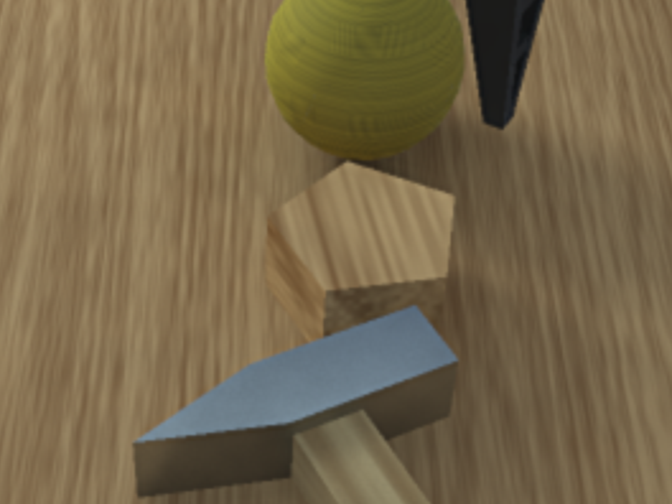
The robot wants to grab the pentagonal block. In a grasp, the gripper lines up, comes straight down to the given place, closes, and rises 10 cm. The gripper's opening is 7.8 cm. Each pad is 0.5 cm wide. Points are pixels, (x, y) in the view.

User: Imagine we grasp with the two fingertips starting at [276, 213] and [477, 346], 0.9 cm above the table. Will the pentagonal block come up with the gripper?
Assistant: Yes
